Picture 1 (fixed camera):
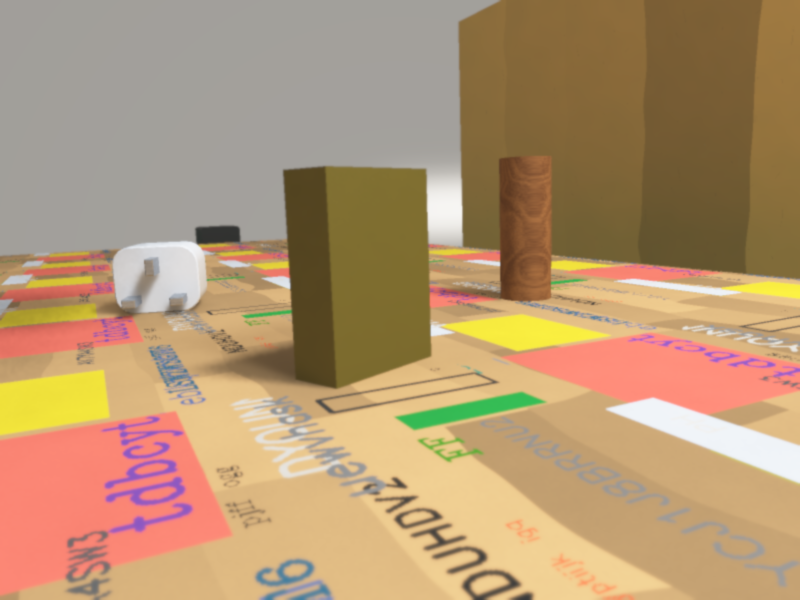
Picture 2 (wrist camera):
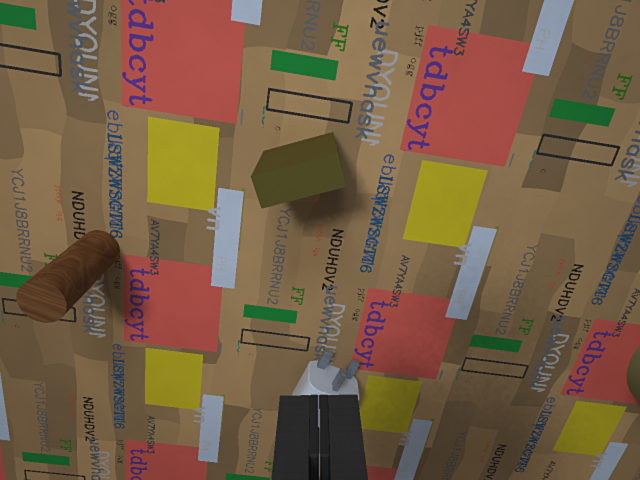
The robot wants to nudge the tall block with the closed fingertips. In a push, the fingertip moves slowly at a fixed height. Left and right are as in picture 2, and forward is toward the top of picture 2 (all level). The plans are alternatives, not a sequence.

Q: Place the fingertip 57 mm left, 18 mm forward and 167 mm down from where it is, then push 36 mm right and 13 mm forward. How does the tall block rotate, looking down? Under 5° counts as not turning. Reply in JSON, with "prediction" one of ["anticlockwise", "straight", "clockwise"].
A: {"prediction": "straight"}

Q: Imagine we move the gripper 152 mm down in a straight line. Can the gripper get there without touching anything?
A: Yes

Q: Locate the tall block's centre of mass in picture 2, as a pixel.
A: (300, 166)

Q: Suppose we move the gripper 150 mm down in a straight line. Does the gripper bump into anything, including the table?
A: No
